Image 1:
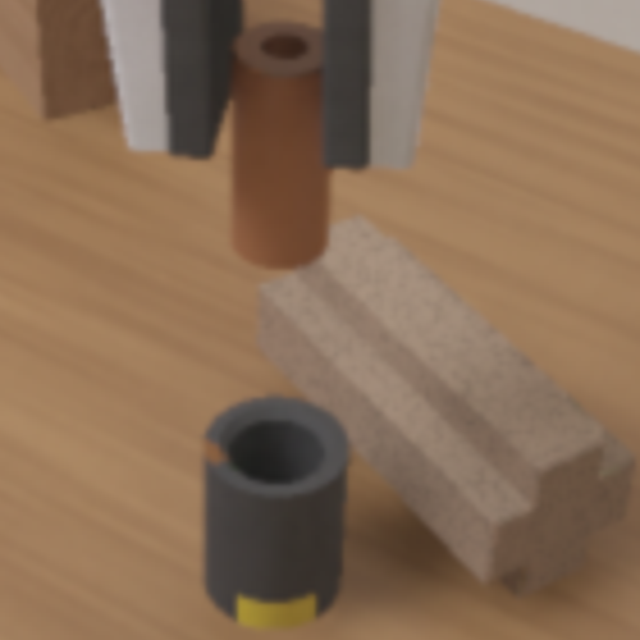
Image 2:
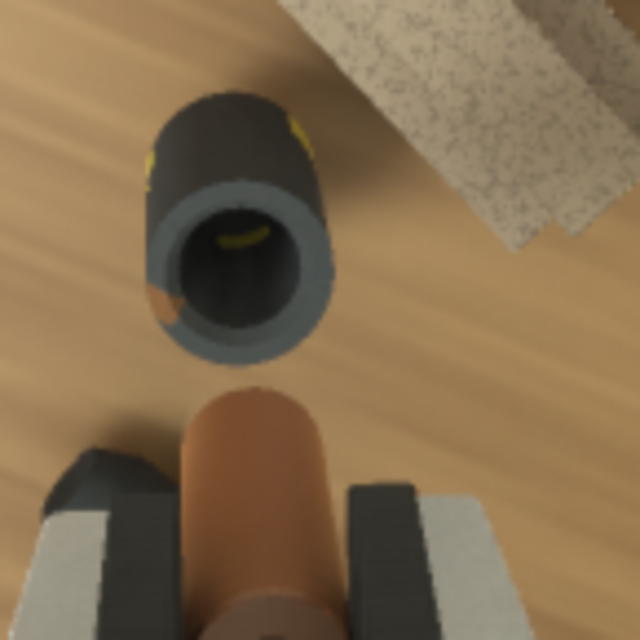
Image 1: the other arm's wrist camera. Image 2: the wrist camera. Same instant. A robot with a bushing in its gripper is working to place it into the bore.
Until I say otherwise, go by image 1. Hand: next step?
It's lined up and straight, so guide it straight in.
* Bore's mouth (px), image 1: (276, 444)
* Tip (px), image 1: (279, 239)
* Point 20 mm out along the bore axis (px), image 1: (279, 335)
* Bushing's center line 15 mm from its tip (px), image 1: (282, 143)
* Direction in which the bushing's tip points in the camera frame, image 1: [-0.02, 0.77, 0.63]
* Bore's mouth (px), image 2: (240, 273)
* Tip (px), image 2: (252, 457)
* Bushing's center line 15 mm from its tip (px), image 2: (261, 559)
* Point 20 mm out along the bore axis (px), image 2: (248, 366)
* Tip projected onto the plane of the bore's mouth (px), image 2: (236, 273)
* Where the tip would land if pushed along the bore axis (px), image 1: (273, 444)
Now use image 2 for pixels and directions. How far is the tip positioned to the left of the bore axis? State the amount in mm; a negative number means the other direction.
+0.4
